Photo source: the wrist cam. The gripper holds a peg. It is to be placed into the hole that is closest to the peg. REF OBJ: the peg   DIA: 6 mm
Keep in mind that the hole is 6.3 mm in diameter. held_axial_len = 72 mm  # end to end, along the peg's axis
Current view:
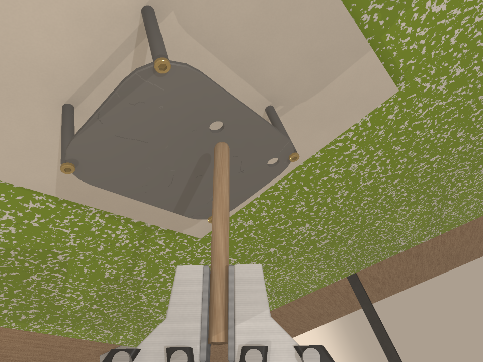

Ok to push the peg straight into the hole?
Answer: Not yet. Swing the peg's back end 16° right and 3° closer to the camera, pivoting on its tip. Shift the peg 1 mm closer to the camera. Then push it straight in.
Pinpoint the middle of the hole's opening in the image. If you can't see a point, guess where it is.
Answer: (216, 127)
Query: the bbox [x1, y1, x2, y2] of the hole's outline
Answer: [209, 121, 224, 133]
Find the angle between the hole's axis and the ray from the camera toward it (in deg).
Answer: 45°
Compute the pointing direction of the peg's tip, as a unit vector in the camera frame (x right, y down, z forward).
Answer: [-0.01, -0.85, 0.53]
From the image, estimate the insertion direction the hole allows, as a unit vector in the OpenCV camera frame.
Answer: [-0.28, -0.76, 0.59]
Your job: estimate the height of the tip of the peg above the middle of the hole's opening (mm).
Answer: 8 mm
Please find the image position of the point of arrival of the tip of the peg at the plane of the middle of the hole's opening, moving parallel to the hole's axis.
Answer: (217, 129)
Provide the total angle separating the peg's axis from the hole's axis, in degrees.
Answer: 17°
